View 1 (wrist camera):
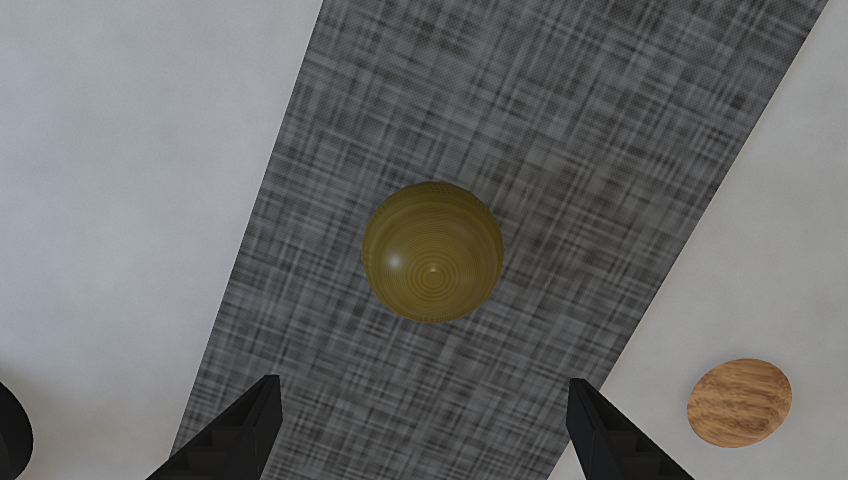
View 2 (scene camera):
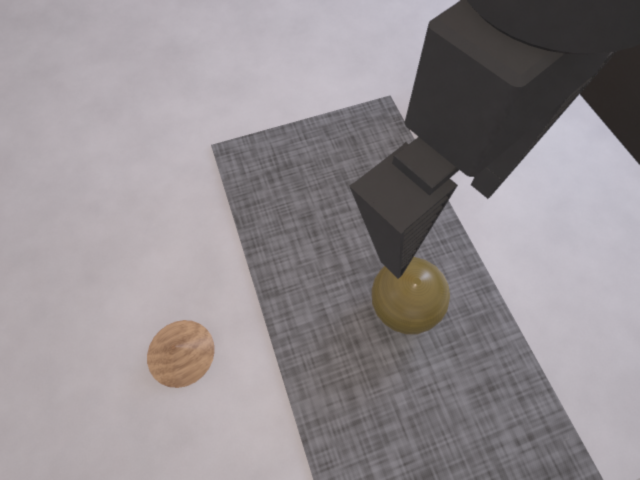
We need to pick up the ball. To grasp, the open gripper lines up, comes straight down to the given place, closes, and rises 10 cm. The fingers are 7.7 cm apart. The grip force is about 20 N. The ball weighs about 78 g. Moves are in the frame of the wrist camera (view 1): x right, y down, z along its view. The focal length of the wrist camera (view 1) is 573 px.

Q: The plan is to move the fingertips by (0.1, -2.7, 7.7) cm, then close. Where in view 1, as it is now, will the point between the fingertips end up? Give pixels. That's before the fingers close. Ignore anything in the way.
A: (426, 278)

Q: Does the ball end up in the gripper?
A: No

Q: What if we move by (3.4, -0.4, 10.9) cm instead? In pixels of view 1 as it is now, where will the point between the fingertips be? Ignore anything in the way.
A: (497, 325)

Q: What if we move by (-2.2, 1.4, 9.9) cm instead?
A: (374, 367)

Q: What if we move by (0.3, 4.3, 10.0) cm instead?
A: (431, 435)

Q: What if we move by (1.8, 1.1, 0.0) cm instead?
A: (489, 439)

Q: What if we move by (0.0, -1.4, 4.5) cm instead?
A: (424, 324)
